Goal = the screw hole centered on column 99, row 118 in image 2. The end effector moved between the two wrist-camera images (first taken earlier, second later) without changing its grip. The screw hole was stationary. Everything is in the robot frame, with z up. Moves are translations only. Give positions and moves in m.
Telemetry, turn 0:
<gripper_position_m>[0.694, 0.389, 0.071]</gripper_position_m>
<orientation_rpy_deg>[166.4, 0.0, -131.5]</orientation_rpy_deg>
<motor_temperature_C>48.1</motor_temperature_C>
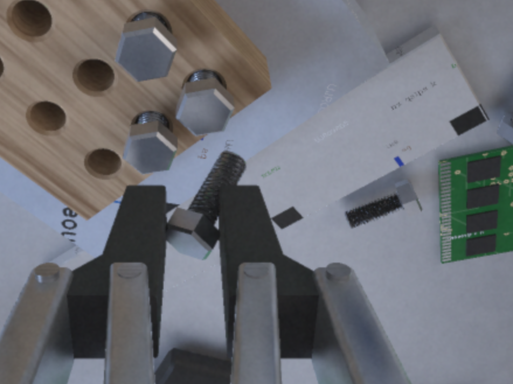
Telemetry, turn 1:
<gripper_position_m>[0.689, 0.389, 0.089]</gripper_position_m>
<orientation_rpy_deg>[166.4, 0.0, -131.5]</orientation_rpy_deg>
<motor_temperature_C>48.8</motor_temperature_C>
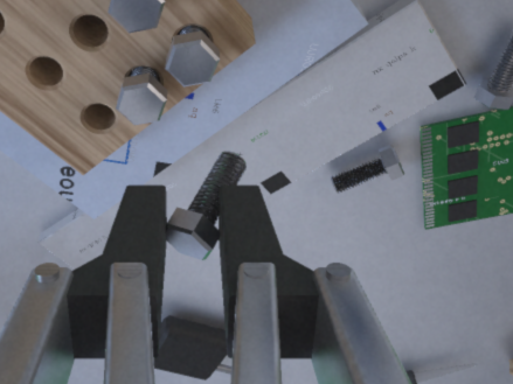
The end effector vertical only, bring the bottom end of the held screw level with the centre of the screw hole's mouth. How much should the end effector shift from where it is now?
[0.000, 0.000, -0.027]
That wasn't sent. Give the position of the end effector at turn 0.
[0.694, 0.389, 0.071]
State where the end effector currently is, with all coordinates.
[0.689, 0.389, 0.089]
